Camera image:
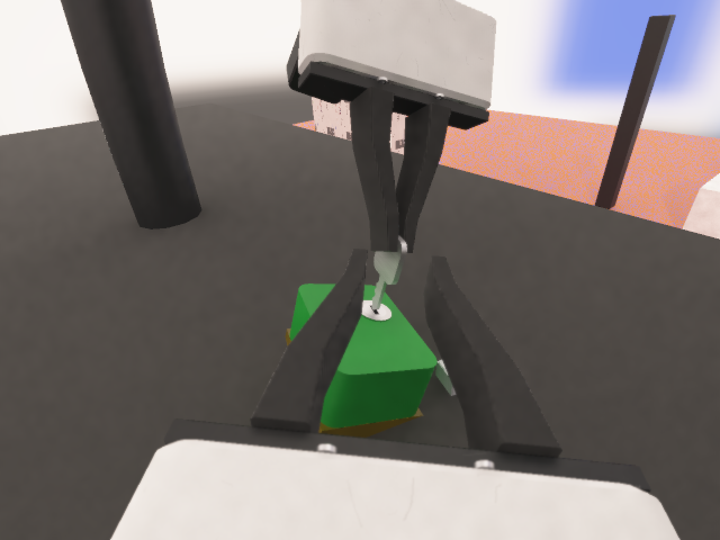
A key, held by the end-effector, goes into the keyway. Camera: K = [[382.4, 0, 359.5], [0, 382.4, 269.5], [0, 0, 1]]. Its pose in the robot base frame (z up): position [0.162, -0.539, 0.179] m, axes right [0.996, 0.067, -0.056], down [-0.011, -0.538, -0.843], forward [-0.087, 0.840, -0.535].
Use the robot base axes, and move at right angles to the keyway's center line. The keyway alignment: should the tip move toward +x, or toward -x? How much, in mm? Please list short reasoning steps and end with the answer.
Move to the right ≈ 0.4 mm, along [0.95, -0.15, -0.26]
Move away from the viewer ≈ -0.6 mm, along [0.10, 0.98, -0.17]
x: 0.4 × 0.95 + -0.6 × 0.1 = 0.3 mm
Final answer: +x, 0.3 mm

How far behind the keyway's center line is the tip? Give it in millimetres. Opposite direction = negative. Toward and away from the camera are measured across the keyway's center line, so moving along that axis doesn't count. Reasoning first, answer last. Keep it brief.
Tip at (374, 308), keyway at (374, 309)
Gap along the axis ≈ 0.2 mm
Pushed straight in, it lands at (373, 309)
Its miss has a component of 0.5 px away from the viewer
Scale that way ≈ 0.86 px/mm
Offset = 0.5 / 0.86 = 0.6 mm
Final answer: 0.6

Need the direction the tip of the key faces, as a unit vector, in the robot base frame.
[-0.27, -0.10, -0.96]

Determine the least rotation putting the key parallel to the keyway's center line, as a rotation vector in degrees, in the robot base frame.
[-2, 1, 0]

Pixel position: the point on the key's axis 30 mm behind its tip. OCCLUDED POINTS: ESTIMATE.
(386, 264)

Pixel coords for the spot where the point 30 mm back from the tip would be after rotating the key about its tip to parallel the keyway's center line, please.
(387, 263)
